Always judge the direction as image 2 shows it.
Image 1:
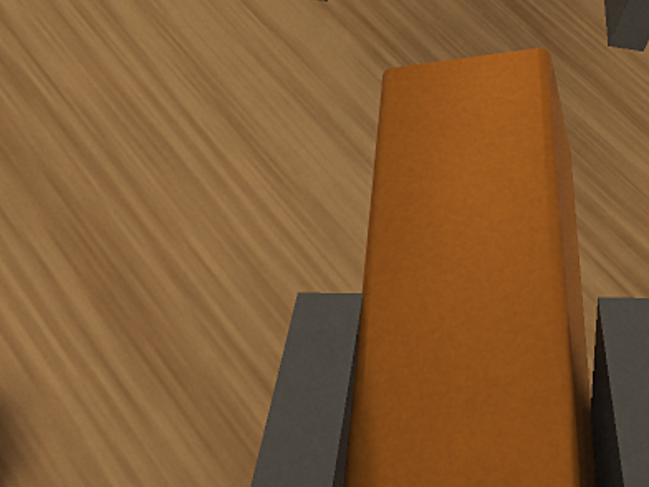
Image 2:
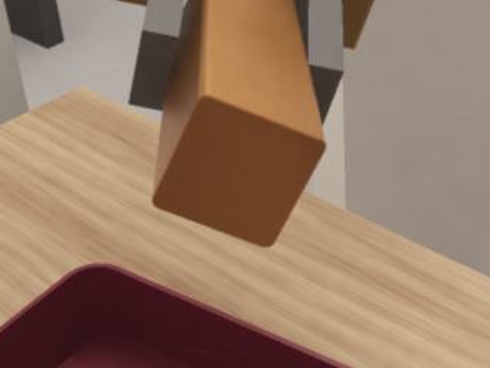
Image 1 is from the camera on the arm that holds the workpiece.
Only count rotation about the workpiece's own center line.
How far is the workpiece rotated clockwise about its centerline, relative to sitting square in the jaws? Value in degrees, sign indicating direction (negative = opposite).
11
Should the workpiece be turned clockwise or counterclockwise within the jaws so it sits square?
Counterclockwise
